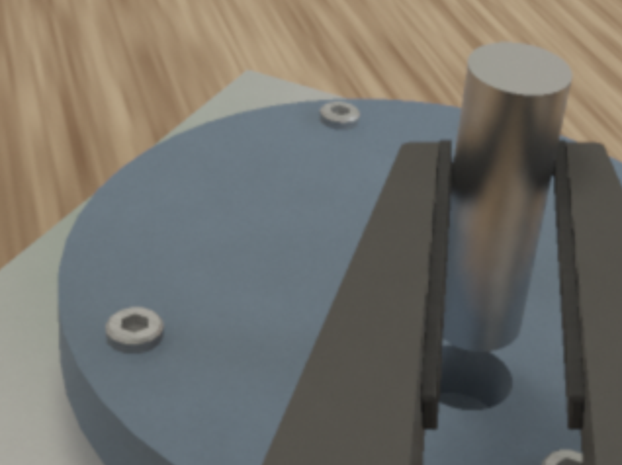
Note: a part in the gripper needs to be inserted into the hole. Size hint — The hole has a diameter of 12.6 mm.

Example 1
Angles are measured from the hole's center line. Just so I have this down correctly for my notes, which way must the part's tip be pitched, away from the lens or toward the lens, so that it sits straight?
Toward
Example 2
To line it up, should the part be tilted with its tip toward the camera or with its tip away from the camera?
Tilt it 3.2° with its tip toward the camera.
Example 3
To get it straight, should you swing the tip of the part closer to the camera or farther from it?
closer
